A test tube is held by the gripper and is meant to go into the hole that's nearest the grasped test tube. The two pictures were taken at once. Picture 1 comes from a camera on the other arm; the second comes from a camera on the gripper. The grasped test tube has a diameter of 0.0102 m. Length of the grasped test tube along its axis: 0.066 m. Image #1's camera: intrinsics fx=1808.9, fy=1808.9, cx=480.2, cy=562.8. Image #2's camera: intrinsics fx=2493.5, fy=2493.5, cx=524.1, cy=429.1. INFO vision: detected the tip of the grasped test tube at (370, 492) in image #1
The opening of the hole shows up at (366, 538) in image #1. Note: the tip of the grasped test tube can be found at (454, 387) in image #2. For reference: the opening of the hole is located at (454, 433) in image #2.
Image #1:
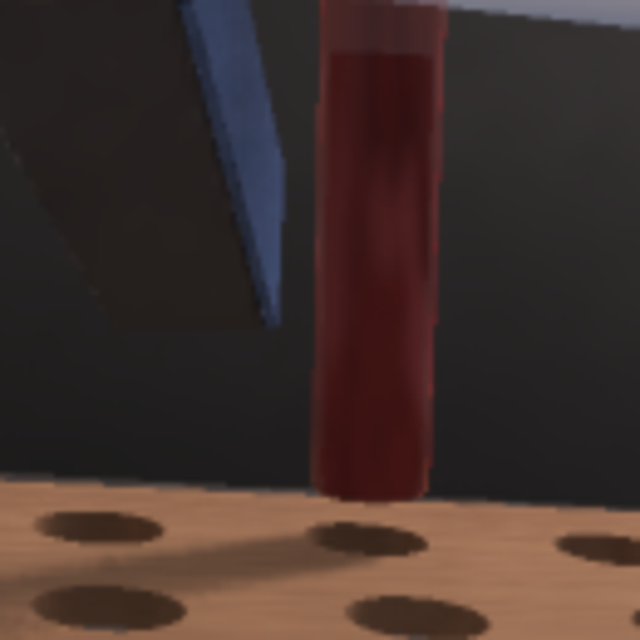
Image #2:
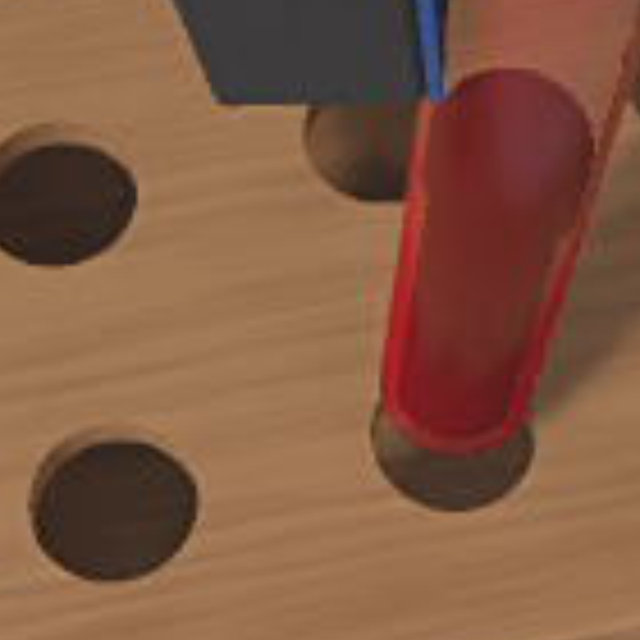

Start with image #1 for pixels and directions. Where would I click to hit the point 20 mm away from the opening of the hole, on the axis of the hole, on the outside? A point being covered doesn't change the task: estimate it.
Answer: (386, 315)
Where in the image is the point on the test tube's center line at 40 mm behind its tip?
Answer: (382, 16)
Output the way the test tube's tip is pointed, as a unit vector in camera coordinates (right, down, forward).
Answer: [-0.04, 0.97, 0.24]
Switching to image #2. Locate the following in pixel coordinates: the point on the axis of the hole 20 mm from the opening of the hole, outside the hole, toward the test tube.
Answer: (459, 318)
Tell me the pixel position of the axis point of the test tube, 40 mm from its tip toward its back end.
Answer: (518, 115)
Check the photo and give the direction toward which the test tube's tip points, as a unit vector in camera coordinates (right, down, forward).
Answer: [-0.11, 0.33, 0.94]
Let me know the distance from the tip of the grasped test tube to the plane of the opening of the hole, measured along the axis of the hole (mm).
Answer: 4.6 mm
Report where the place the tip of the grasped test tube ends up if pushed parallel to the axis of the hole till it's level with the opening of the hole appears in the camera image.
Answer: (453, 411)
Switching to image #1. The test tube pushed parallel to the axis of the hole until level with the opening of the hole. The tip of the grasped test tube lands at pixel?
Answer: (365, 543)
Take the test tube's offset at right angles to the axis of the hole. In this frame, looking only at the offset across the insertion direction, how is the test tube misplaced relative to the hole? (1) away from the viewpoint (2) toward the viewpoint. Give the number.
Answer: 2
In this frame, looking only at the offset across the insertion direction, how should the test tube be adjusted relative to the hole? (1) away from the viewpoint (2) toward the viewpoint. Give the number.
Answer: 1
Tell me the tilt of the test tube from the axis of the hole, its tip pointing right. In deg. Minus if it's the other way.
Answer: 4
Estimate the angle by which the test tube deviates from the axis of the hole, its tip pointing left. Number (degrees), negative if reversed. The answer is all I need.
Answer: -4
